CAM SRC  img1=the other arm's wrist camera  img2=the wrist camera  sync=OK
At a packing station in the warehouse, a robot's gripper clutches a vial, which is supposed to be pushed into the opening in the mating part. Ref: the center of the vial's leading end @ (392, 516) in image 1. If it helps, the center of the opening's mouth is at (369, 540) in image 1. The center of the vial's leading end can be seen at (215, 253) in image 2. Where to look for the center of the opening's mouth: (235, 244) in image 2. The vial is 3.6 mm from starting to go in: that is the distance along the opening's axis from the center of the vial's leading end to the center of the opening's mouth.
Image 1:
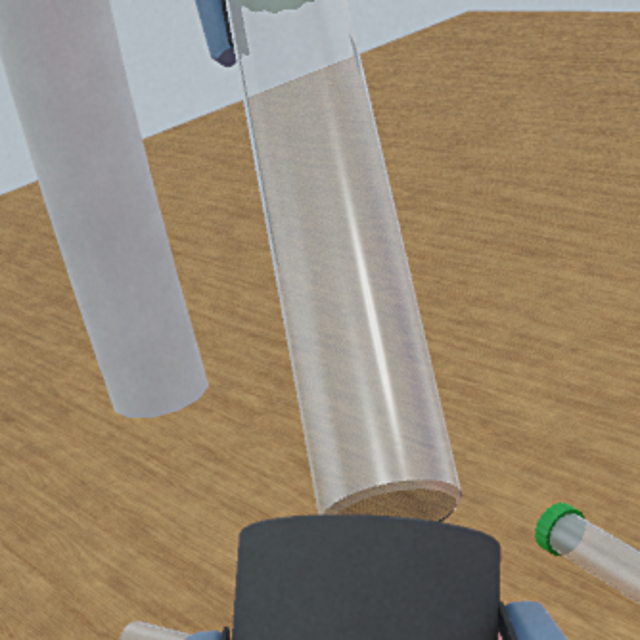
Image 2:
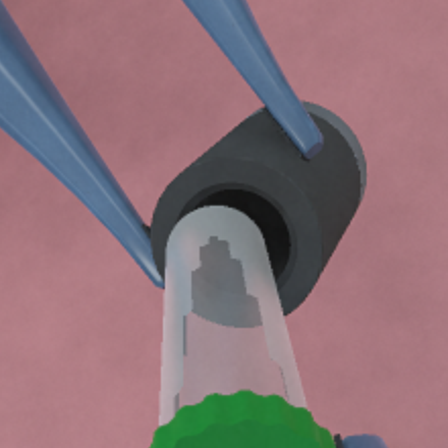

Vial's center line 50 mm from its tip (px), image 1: (337, 248)
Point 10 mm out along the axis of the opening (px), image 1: (372, 477)
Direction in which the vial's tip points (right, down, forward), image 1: [0.18, 0.92, -0.36]
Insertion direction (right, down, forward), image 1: [-0.05, 0.98, -0.20]
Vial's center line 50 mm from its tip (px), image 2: (223, 324)
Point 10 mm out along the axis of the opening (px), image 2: (224, 258)
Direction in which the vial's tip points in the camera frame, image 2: [-0.05, -0.34, 0.94]
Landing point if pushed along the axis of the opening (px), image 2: (219, 248)
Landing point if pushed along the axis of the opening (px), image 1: (391, 539)
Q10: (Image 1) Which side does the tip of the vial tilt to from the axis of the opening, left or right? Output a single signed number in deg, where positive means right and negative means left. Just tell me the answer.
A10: 13
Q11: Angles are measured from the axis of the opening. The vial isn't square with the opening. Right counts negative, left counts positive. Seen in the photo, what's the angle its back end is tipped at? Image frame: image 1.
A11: 13°
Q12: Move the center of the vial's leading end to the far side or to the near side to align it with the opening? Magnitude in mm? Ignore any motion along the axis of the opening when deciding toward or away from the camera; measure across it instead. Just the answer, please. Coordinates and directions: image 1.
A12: Far side, 2 mm
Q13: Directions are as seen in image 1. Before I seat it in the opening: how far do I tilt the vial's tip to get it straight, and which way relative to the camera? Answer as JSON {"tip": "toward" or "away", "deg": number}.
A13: {"tip": "away", "deg": 10}
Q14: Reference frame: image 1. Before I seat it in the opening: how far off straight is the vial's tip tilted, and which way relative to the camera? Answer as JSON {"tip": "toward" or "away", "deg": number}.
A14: {"tip": "toward", "deg": 10}
